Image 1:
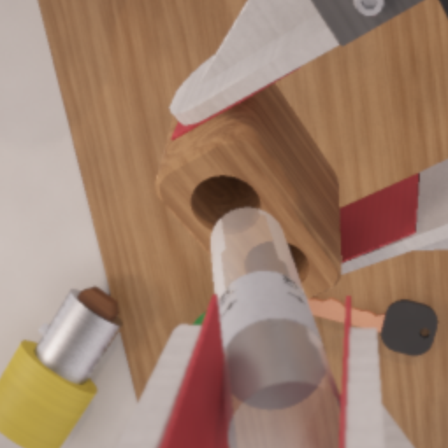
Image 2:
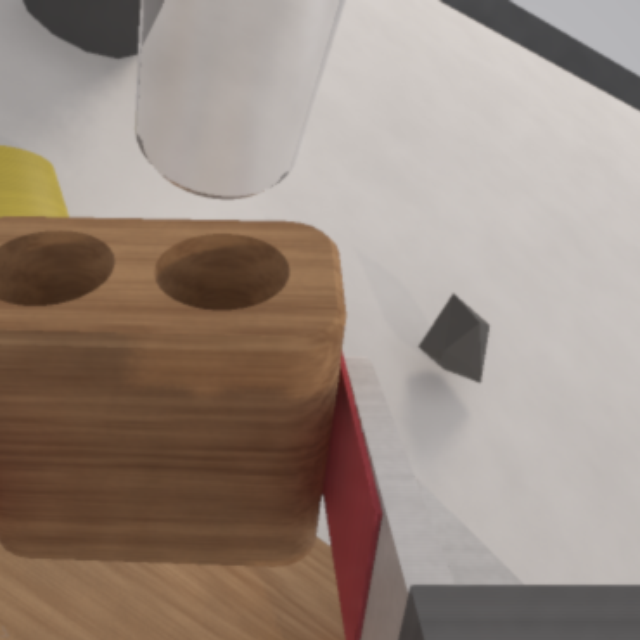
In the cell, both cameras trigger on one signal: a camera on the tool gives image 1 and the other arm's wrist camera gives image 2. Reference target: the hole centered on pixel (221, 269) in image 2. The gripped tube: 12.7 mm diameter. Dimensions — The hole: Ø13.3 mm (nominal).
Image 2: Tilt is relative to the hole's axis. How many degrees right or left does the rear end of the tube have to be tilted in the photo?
9° left.

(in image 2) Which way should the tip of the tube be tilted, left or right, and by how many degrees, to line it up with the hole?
Right, 9 degrees

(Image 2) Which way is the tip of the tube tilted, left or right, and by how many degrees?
Left, 9 degrees

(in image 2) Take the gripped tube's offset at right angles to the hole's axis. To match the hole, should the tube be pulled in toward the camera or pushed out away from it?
Pushed out

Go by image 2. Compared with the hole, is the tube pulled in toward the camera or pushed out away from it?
Pulled in

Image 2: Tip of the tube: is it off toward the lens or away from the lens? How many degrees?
Away from the lens, 17°

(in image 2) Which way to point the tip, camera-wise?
Toward the camera.

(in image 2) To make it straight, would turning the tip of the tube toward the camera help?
Yes
